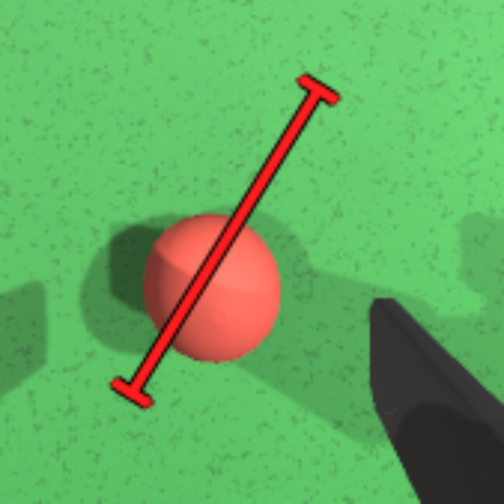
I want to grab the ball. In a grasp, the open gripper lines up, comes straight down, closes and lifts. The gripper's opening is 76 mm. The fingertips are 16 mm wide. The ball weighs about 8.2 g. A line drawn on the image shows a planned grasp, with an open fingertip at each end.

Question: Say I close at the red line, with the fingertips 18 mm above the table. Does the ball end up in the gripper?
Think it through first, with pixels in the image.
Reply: Open fingertips: (131, 393) and (318, 89)
Way in: clear.
The fingers overlap it by 12 mm from their tips.
Width at the pads: 28 mm
Once gripped, the pads press on it about 10° from head-on.
Weight: about 8.2 g
Center of mass: (211, 285), 3 mm horizontally from the middle of where it's gripped
The pads can hold that.
Answer: Yes.
